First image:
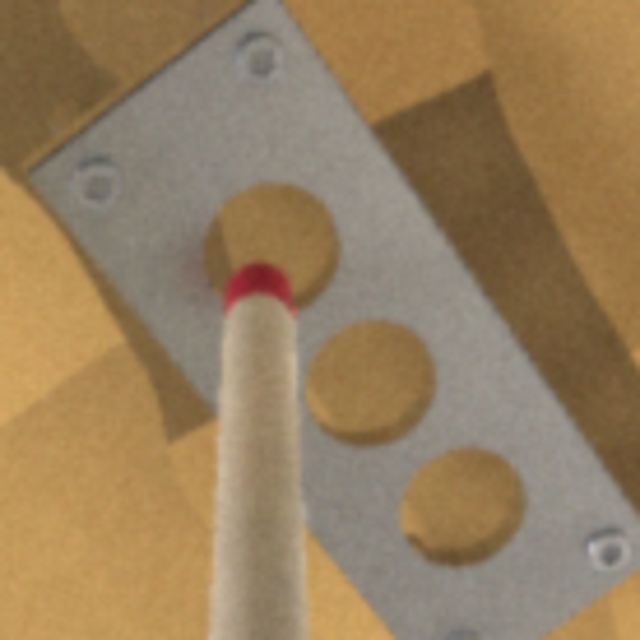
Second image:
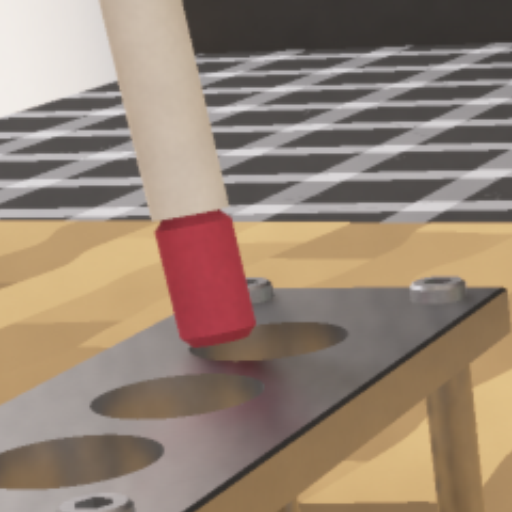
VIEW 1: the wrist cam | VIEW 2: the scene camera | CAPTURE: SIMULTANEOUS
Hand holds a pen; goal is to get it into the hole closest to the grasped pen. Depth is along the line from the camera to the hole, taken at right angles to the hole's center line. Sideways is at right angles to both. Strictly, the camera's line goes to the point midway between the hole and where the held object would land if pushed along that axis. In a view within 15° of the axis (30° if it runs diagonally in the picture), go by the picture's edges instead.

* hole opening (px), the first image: (272, 251)
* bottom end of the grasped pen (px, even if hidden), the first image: (259, 292)
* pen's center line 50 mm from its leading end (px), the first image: (259, 469)
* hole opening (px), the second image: (269, 340)
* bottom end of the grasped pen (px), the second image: (220, 341)
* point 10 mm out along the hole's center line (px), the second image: (254, 236)
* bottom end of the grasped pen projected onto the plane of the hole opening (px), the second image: (221, 347)
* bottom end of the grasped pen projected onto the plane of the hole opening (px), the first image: (258, 290)
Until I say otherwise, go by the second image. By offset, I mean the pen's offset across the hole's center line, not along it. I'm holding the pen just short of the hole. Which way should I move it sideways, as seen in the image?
Right.
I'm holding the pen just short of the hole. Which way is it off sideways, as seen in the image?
Left.
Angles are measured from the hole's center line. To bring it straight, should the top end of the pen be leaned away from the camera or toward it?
Lean it 8 degrees toward the camera.
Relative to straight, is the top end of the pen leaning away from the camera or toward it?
It leans 8 degrees away from the camera.
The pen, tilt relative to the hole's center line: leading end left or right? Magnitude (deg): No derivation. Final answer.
right, 5°
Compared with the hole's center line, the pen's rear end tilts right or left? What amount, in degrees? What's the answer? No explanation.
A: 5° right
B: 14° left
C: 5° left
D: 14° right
C
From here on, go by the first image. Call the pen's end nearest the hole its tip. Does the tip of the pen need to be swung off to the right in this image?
No.
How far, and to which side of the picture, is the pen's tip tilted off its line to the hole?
9° to the right
